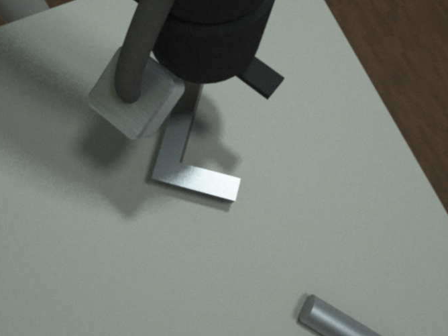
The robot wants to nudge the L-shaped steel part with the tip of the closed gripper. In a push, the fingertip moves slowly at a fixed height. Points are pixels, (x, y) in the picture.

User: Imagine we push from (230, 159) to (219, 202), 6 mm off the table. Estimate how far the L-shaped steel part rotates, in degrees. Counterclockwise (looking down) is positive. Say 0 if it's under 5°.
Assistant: -23
